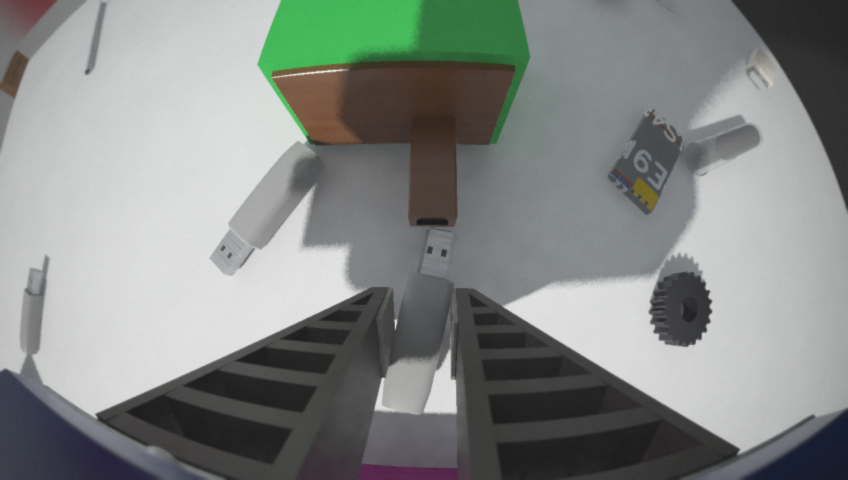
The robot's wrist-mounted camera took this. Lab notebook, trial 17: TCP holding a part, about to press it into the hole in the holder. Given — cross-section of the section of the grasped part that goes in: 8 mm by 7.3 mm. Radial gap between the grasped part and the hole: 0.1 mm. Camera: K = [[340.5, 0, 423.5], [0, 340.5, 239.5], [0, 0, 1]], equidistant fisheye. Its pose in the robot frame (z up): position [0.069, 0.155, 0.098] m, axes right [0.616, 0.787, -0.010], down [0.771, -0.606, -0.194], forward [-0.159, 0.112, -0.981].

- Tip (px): [441, 232]
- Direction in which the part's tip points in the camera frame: [0.21, -0.95, 0.21]
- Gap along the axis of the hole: 2.4 mm
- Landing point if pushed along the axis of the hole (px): [441, 223]
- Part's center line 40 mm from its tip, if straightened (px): [439, 389]
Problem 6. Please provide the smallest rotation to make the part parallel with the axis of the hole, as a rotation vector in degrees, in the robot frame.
[1, 1, 11]
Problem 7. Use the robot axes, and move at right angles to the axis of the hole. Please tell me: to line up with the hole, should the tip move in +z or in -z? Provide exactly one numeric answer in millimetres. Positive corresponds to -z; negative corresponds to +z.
-2.2
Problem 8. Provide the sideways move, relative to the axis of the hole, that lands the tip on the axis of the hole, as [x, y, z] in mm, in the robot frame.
[-1.5, -1.9, 2.2]
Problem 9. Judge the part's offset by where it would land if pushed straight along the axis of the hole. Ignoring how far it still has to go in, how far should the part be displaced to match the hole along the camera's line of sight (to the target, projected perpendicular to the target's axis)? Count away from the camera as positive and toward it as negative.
-2.2 mm
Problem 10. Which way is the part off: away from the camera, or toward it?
away
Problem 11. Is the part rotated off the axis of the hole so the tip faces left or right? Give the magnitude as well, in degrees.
Right, 11.4°
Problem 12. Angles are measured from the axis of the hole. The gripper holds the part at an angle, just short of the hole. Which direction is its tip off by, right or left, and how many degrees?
Right, 11.4 degrees
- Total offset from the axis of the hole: 3.3 mm
